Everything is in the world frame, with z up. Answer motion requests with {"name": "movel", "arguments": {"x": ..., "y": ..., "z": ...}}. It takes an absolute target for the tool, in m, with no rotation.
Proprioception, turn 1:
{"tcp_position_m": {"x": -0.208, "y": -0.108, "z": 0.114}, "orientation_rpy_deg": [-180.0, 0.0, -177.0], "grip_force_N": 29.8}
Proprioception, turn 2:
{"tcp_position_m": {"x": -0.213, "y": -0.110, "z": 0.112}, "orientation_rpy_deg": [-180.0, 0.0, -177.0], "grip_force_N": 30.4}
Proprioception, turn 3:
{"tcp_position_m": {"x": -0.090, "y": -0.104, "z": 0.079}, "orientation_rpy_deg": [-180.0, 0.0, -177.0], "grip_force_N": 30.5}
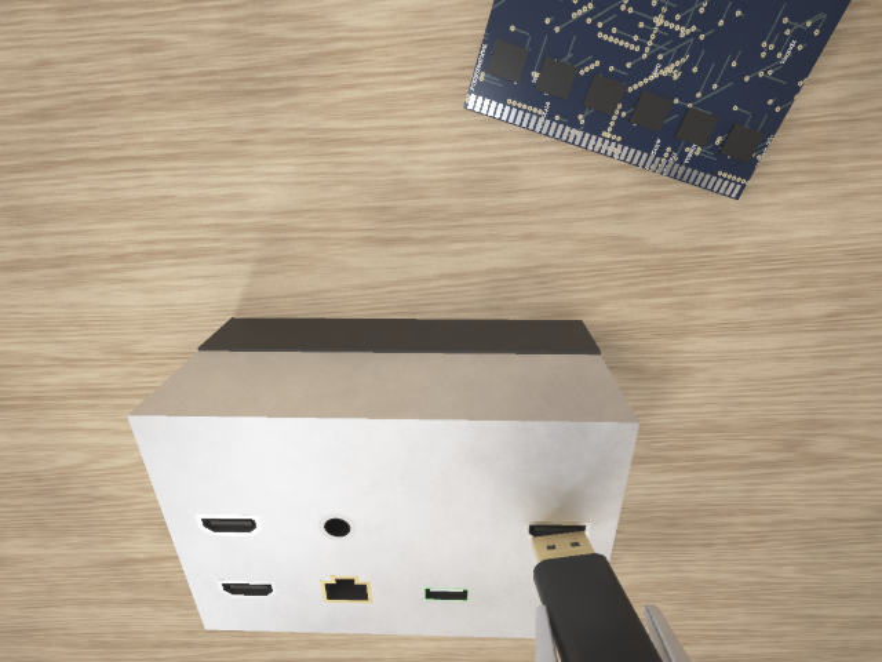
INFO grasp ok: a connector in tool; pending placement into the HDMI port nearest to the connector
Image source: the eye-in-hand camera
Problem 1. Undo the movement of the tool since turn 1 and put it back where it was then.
{"name": "movel", "arguments": {"x": -0.208, "y": -0.108, "z": 0.114}}

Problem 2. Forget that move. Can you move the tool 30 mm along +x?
{"name": "movel", "arguments": {"x": -0.060, "y": -0.104, "z": 0.079}}

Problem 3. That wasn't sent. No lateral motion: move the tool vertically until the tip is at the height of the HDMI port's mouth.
{"name": "movel", "arguments": {"x": -0.090, "y": -0.104, "z": 0.078}}
